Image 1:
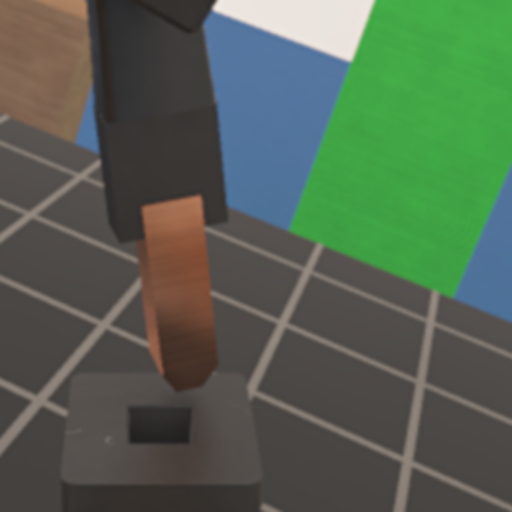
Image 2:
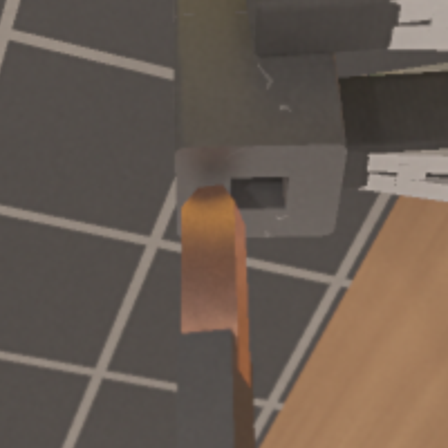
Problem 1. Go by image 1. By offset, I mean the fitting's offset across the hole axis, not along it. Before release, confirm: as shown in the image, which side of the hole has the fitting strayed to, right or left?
Right

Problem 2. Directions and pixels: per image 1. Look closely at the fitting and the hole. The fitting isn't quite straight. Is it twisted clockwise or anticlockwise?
anticlockwise

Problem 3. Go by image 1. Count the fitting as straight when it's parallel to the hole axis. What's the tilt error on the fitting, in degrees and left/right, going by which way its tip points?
7° right

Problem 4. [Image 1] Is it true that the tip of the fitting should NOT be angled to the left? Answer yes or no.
no

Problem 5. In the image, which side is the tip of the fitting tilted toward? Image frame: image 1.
Right

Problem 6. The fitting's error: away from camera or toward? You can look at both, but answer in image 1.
Away from the camera.

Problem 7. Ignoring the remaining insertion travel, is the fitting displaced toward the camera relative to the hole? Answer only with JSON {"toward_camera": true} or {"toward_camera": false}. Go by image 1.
{"toward_camera": false}
